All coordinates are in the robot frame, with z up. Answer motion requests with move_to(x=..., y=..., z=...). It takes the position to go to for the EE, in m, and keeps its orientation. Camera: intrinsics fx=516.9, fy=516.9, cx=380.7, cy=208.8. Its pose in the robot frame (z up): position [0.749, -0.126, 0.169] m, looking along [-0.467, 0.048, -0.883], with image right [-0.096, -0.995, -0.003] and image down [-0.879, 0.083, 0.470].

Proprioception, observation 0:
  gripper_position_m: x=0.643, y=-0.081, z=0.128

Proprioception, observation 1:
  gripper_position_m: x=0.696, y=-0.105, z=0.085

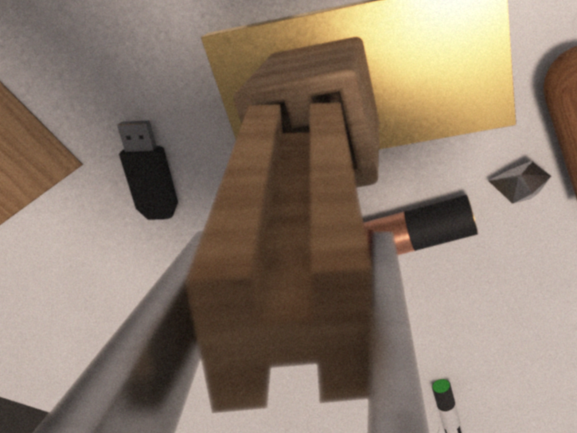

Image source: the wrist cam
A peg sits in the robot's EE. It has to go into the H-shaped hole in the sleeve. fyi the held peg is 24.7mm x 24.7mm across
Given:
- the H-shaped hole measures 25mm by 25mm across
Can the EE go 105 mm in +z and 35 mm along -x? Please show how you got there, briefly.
Now at x=0.696, y=-0.105, z=0.085
Move by x=-0.035, y=0.000, z=0.105
x: 0.696 - 0.035 = 0.661
y: -0.105 + 0.000 = -0.105
z: 0.085 + 0.105 = 0.190
Answer: move_to(x=0.661, y=-0.105, z=0.190)

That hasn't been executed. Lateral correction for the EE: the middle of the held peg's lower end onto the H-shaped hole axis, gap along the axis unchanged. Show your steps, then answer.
Now at x=0.696, y=-0.105, z=0.085
Move by x=-0.001, y=-0.002, z=0.000
x: 0.696 - 0.001 = 0.695
y: -0.105 - 0.002 = -0.107
z: 0.085 + 0.000 = 0.085
Answer: move_to(x=0.695, y=-0.107, z=0.085)
